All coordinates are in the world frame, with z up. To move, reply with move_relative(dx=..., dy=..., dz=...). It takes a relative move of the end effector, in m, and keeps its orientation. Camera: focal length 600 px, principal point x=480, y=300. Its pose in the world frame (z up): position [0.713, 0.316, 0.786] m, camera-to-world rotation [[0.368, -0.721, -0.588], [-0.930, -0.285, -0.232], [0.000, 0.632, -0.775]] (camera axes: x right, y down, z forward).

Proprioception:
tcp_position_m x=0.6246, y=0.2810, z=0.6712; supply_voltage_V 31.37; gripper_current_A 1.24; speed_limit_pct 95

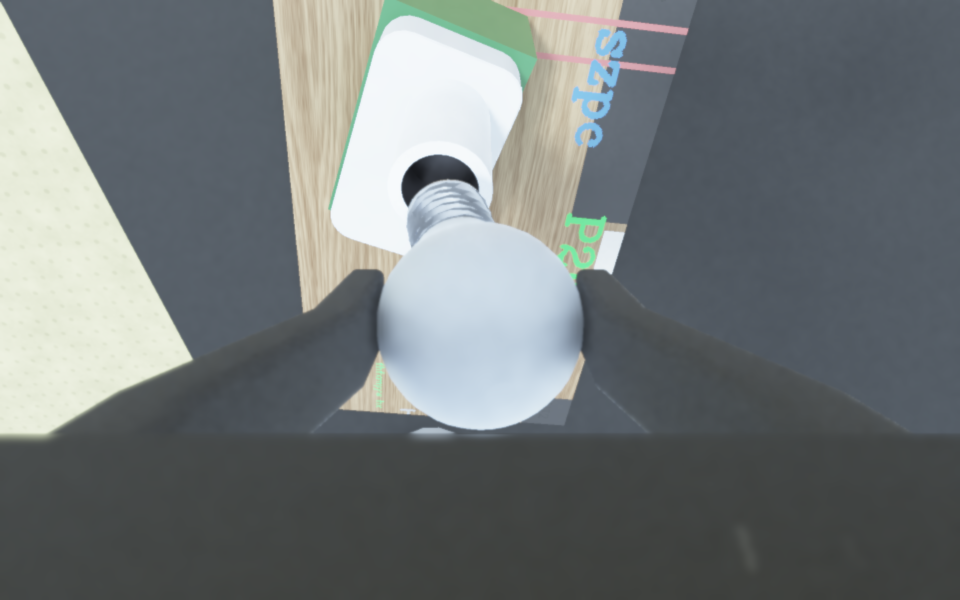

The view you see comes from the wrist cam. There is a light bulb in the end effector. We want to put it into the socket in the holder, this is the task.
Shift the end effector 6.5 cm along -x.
move_relative(dx=-0.0650, dy=0.0000, dz=0.0000)

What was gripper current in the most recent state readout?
1.24 A

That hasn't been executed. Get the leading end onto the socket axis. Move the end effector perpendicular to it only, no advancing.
move_relative(dx=-0.0045, dy=0.0019, dz=0.0000)
